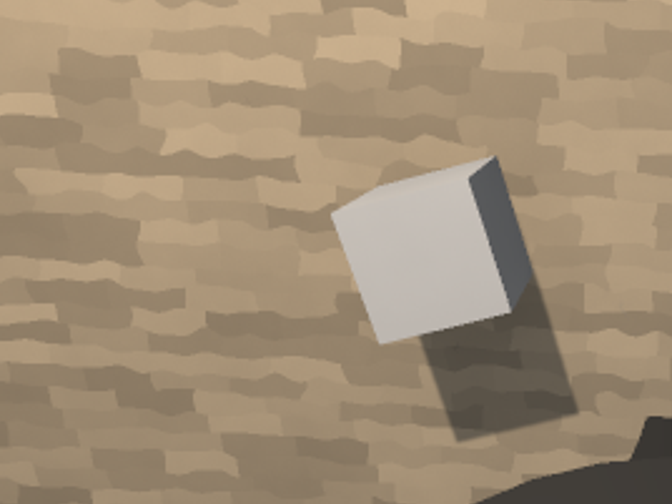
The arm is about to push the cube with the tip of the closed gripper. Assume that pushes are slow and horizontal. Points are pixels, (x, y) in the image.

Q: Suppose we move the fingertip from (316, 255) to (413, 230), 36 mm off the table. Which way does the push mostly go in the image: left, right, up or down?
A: right

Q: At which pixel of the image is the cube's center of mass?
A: (440, 245)

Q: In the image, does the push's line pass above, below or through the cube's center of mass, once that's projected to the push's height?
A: Above it

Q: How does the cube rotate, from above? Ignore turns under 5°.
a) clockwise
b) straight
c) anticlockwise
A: a
